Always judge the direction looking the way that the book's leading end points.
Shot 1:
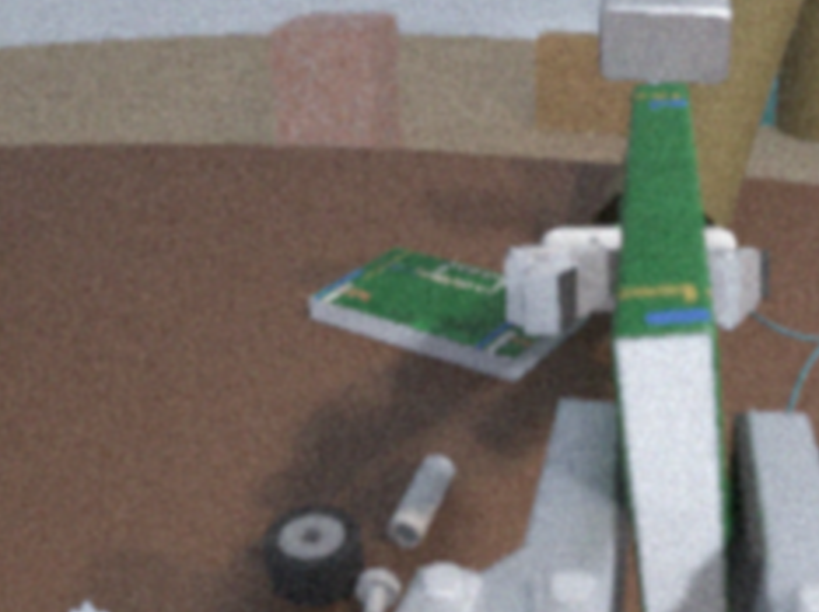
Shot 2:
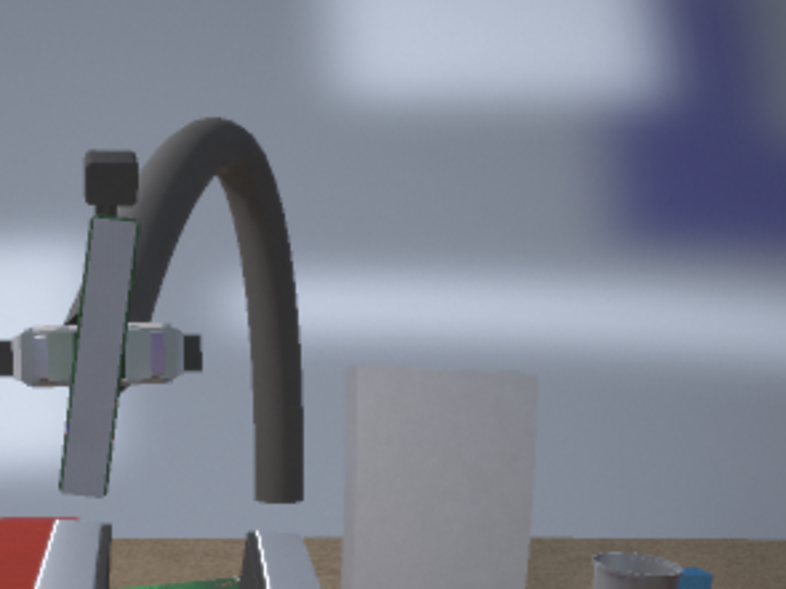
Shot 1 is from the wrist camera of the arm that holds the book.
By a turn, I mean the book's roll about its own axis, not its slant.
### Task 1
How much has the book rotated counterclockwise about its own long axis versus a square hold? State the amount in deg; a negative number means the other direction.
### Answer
8.5
